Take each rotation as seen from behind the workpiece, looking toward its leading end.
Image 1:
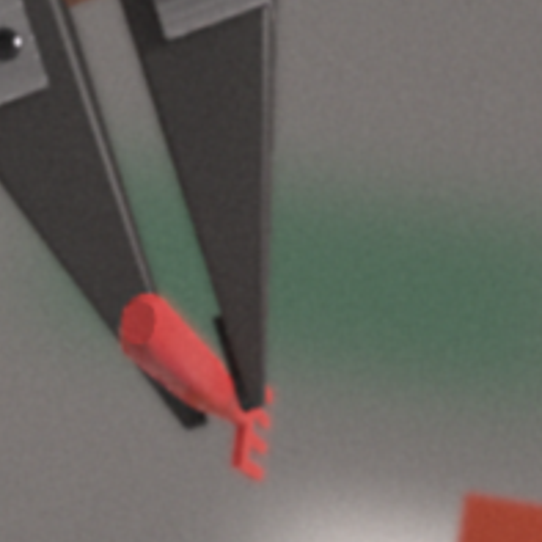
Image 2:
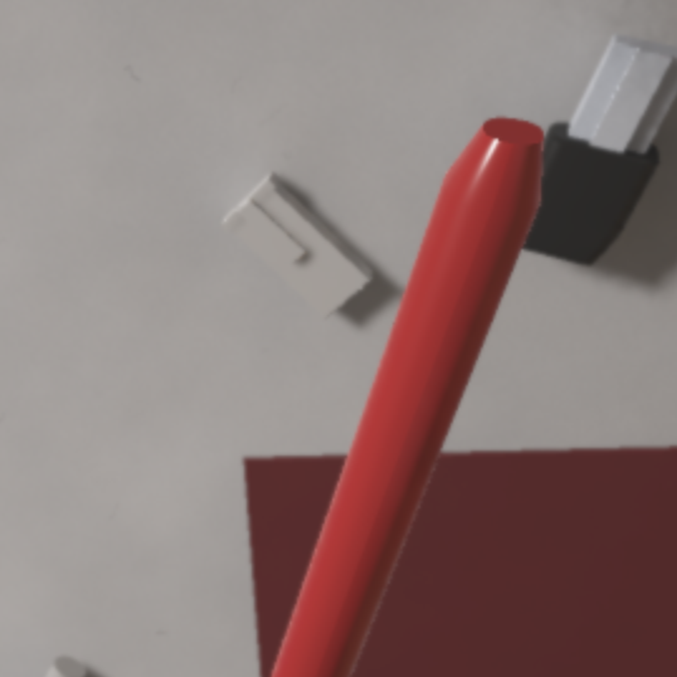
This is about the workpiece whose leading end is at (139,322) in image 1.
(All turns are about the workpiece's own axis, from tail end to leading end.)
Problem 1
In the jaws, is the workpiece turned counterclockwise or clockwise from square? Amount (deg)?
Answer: 25 degrees counterclockwise
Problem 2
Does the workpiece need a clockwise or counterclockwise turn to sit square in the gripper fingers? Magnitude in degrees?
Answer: 25 degrees clockwise
